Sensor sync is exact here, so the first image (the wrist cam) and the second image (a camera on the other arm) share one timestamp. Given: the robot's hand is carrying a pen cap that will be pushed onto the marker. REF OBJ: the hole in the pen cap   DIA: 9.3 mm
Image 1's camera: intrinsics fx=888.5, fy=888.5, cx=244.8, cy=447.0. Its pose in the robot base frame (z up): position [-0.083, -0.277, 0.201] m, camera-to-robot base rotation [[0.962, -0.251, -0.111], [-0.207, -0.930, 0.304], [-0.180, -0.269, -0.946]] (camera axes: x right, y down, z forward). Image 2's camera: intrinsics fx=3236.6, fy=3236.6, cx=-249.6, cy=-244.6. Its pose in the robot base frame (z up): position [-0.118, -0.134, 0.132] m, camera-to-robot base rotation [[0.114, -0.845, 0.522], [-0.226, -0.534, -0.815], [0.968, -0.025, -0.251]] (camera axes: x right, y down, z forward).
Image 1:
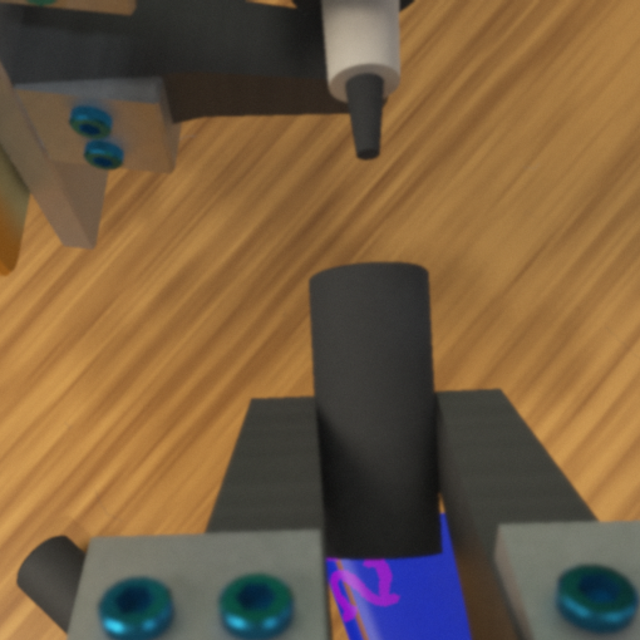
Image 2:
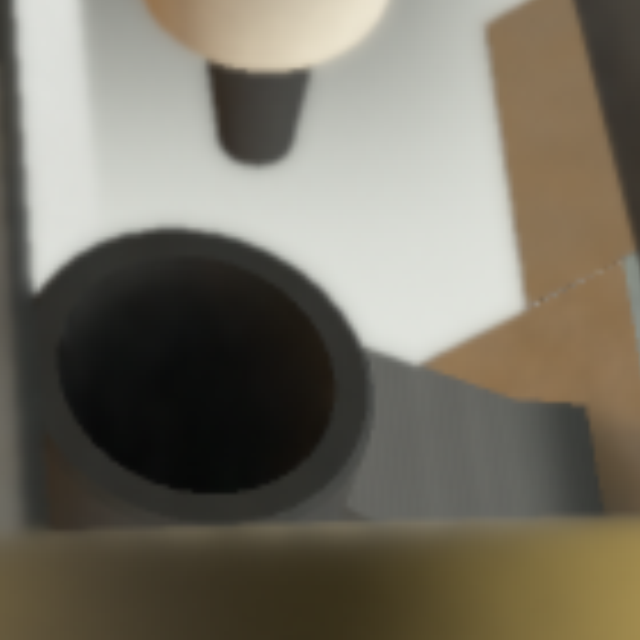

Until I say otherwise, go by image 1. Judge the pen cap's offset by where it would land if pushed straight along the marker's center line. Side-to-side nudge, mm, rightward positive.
0.6 mm
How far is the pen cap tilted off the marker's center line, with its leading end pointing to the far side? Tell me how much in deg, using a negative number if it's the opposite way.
-8
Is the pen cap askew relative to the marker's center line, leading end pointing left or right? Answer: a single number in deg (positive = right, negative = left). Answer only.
0
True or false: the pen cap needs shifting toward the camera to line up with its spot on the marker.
True
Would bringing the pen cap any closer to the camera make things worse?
No
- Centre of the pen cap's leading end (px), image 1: (368, 274)
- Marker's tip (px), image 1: (368, 154)
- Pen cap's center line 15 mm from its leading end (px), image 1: (375, 423)
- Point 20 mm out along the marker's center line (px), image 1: (378, 345)
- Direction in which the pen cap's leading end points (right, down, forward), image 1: [-0.04, -1.00, 0.03]
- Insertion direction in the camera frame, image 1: [-0.03, -0.99, 0.16]
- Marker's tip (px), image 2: (255, 136)
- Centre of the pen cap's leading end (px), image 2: (196, 371)
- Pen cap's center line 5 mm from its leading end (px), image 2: (174, 450)
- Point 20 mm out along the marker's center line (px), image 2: (239, 484)
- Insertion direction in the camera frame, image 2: [-0.08, -0.69, -0.71]
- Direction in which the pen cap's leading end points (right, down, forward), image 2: [0.05, -0.69, -0.73]
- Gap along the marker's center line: 12.1 mm
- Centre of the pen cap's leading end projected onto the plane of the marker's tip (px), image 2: (202, 149)
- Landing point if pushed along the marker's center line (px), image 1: (362, 162)
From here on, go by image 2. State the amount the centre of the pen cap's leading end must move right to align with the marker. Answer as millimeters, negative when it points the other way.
1.6
